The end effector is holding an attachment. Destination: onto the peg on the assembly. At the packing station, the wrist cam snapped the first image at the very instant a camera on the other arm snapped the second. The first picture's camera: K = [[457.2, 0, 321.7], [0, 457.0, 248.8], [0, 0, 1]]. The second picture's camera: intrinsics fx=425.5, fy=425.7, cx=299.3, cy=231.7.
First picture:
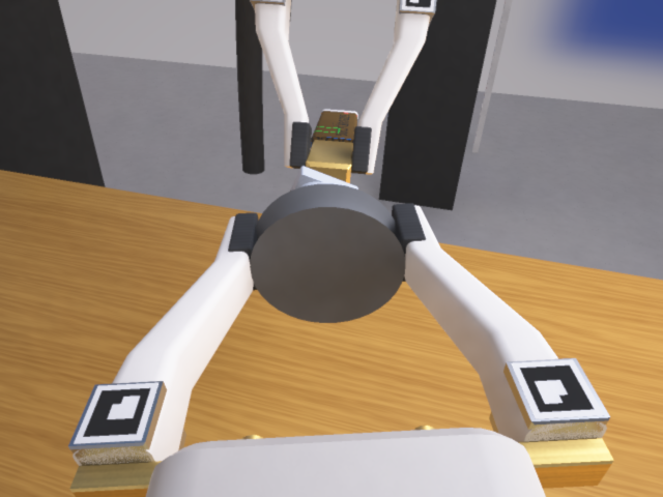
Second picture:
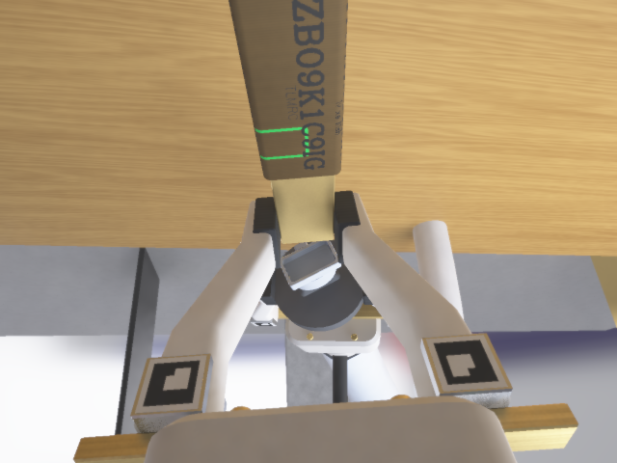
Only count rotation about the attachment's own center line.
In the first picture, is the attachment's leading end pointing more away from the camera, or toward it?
Away
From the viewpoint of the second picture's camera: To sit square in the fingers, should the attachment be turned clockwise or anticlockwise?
Clockwise
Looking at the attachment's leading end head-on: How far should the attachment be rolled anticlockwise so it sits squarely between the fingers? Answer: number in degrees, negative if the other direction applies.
-27.0
